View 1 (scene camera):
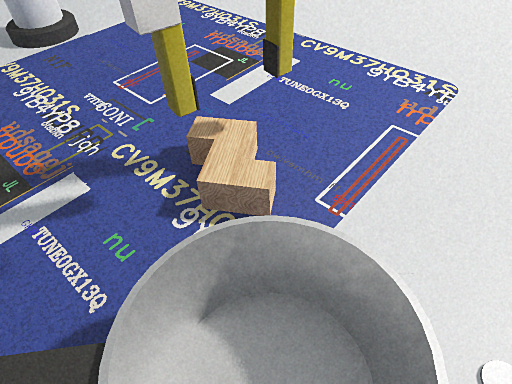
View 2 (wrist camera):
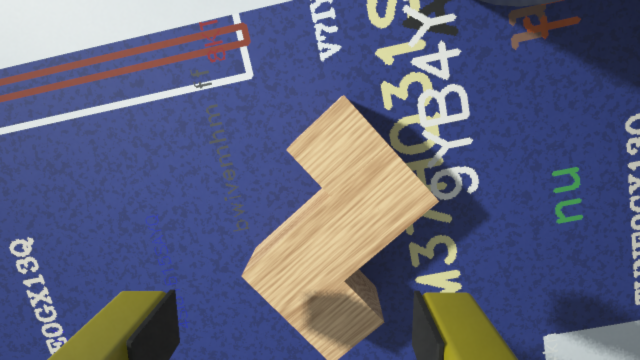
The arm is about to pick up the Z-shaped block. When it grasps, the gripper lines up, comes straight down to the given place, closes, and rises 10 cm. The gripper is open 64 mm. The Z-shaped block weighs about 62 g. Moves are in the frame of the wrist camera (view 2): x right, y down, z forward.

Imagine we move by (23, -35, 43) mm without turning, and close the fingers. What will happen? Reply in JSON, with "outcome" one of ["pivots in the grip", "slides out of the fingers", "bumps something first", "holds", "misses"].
{"outcome": "holds"}

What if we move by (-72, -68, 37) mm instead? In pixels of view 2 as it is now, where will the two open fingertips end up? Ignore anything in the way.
(21, 96) and (191, 95)

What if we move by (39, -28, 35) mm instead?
(319, 205) and (497, 205)

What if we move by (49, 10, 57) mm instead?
(343, 292) and (496, 293)

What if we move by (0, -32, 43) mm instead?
(218, 194) and (385, 194)

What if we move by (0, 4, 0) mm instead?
(178, 330) and (412, 332)

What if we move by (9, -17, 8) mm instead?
(217, 248) and (435, 248)

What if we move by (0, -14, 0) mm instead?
(178, 263) and (412, 264)
